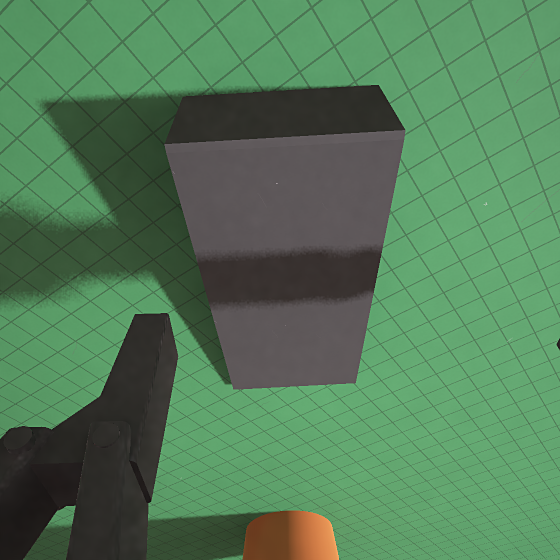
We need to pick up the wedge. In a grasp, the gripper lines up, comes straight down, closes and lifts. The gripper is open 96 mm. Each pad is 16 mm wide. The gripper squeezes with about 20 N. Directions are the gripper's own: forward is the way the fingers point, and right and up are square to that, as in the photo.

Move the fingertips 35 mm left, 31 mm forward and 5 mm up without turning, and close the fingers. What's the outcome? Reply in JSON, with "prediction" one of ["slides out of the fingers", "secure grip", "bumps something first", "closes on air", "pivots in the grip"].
{"prediction": "secure grip"}
